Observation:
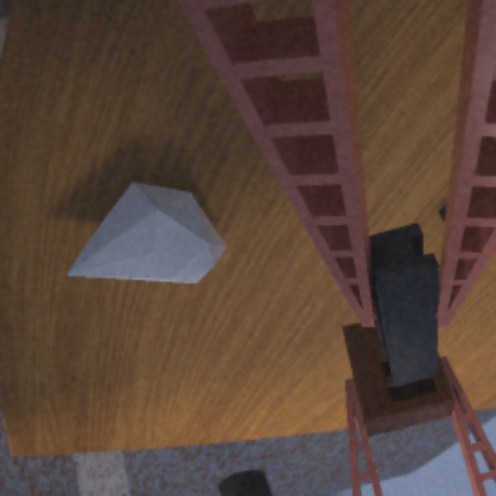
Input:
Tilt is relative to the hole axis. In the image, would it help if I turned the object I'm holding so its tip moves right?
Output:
No

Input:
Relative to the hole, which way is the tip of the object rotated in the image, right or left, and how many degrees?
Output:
Right, 2.1 degrees

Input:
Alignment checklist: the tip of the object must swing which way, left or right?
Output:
left

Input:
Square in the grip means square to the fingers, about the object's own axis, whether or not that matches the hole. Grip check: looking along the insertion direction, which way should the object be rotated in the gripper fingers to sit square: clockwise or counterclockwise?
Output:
Clockwise

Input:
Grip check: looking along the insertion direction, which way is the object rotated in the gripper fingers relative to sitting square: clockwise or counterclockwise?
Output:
Counterclockwise
